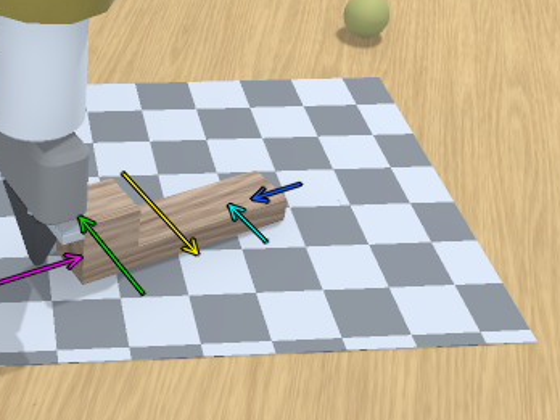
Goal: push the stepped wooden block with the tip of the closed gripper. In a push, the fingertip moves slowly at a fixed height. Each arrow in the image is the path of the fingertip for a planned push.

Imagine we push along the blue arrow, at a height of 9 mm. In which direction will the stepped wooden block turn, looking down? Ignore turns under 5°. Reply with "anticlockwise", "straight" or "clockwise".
straight
